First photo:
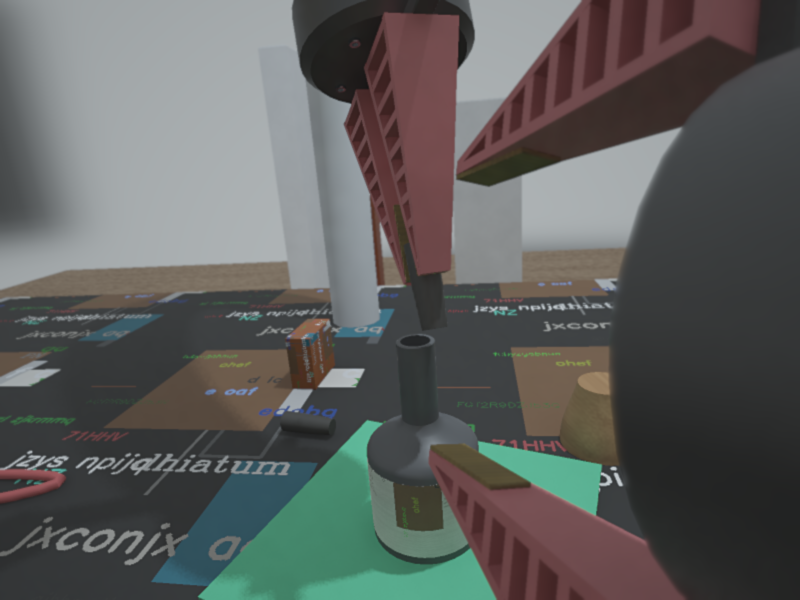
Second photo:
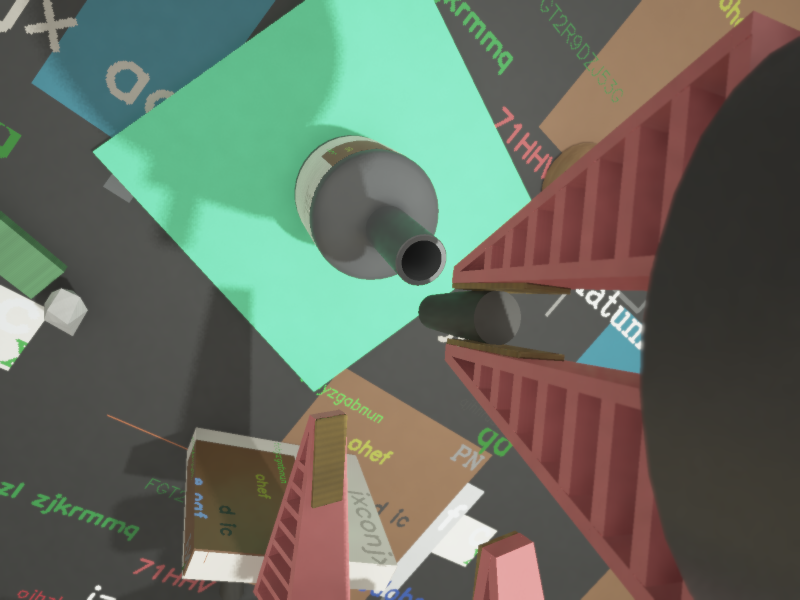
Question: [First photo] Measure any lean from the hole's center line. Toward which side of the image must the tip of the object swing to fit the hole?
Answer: Left

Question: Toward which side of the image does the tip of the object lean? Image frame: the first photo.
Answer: Right

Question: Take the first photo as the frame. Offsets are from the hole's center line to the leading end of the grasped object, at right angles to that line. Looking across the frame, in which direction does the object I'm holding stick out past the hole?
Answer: To the right.

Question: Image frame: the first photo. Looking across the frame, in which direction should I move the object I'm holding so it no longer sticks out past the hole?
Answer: To the left.

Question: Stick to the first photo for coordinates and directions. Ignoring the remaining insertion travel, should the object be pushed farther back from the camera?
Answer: Yes.

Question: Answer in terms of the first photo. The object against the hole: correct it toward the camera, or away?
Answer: away

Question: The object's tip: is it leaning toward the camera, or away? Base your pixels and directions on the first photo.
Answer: toward

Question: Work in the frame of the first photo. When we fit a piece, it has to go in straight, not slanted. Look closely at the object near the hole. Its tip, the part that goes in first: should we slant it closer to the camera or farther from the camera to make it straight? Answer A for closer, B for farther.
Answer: B

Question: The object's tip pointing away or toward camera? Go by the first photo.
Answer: toward
